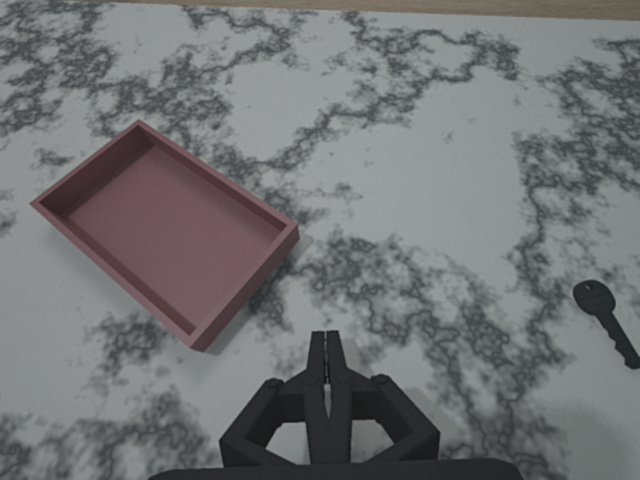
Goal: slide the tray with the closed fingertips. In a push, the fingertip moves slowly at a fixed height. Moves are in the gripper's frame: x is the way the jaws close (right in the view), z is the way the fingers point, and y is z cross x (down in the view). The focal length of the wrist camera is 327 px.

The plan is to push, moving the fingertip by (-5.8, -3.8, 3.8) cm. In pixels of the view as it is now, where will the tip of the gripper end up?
(221, 250)

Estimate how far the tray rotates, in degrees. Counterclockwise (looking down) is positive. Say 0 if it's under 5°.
0

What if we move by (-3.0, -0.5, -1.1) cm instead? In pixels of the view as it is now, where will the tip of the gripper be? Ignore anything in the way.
(261, 349)

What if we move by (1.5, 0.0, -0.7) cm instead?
(356, 350)
